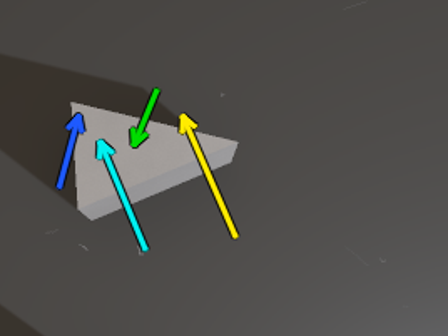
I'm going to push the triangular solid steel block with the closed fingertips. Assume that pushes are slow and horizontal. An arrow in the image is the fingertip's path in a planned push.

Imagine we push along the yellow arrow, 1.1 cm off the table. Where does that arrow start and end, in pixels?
From (235, 235) to (183, 116)

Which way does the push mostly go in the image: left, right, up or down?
up

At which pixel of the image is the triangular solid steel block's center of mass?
(132, 160)

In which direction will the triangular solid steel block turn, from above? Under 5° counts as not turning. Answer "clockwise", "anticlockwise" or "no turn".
anticlockwise
